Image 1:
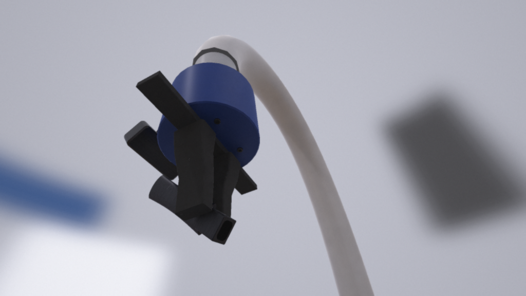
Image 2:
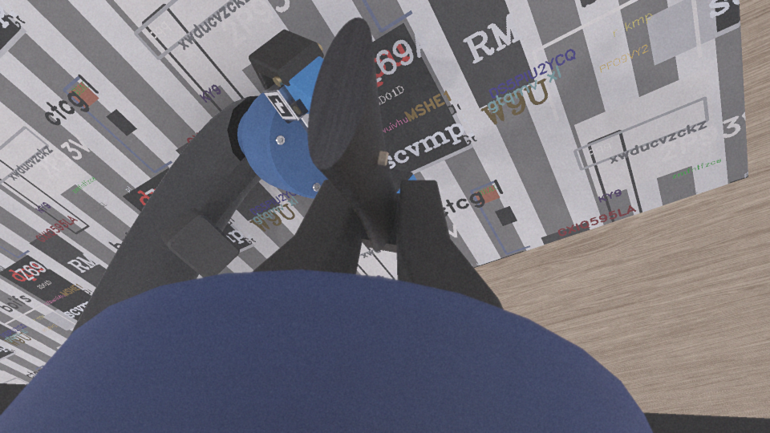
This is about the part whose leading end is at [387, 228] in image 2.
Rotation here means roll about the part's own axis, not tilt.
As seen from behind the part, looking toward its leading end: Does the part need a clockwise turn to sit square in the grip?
No
